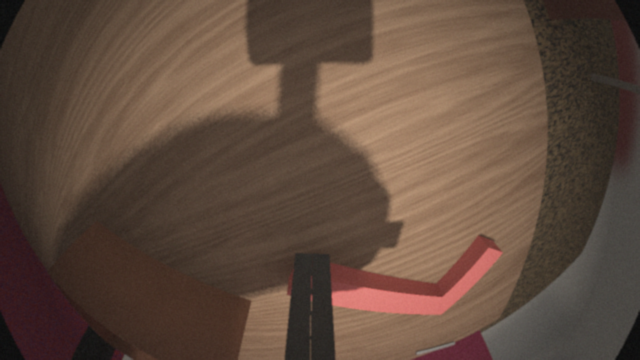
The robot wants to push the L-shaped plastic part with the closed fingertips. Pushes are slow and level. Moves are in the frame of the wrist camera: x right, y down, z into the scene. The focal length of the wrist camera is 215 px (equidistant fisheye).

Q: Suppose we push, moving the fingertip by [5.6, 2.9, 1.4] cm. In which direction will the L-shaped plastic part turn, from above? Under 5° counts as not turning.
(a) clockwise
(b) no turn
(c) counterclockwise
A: b

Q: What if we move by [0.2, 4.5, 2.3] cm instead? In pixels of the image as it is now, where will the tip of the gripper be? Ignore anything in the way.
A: [316, 301]

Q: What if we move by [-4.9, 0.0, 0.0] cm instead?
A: [235, 254]

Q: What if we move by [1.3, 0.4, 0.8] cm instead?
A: [332, 260]

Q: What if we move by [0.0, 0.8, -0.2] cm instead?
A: [312, 272]
